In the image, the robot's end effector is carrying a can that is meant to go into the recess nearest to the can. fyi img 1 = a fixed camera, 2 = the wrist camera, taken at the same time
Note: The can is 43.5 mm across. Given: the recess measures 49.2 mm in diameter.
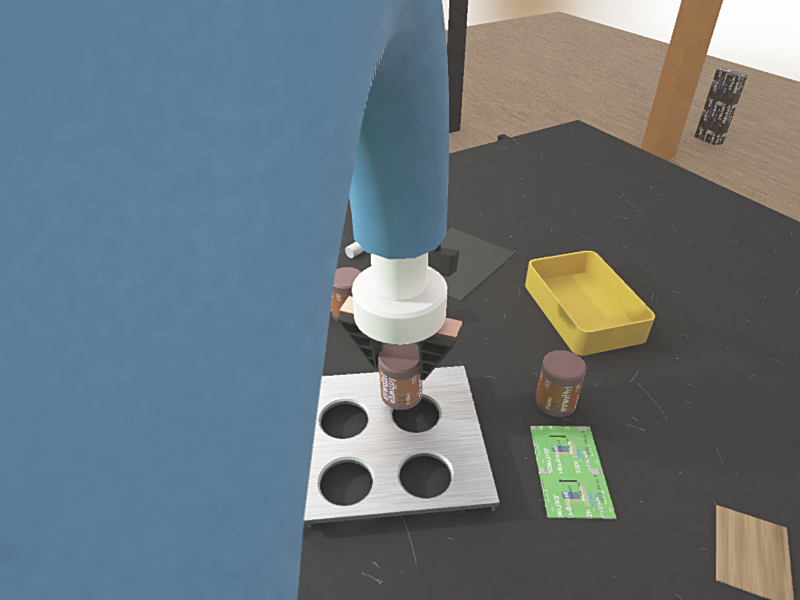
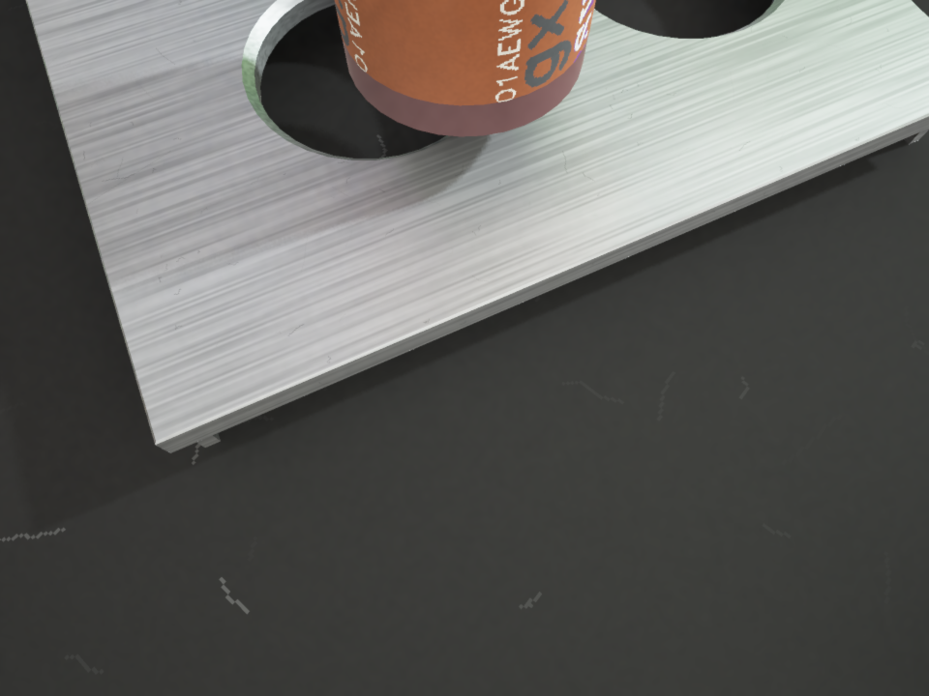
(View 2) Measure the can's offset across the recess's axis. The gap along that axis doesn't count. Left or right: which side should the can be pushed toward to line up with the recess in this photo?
left
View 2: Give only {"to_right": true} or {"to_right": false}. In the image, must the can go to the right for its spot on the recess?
{"to_right": false}
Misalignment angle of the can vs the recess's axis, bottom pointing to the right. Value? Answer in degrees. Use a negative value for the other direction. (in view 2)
0
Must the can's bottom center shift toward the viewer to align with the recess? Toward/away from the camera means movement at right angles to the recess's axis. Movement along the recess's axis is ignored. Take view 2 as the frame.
no
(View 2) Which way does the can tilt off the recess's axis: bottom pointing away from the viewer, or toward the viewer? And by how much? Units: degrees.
3° toward
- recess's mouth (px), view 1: [415, 412]
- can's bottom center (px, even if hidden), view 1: [401, 394]
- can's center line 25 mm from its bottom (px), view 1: [401, 378]
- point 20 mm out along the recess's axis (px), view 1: [416, 399]
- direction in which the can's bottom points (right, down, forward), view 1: [0.02, 0.75, 0.66]
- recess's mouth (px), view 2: [371, 55]
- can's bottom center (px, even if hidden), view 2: [464, 55]
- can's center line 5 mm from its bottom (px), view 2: [464, 32]
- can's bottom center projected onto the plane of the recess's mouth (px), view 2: [464, 94]
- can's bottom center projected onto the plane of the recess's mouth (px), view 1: [401, 400]
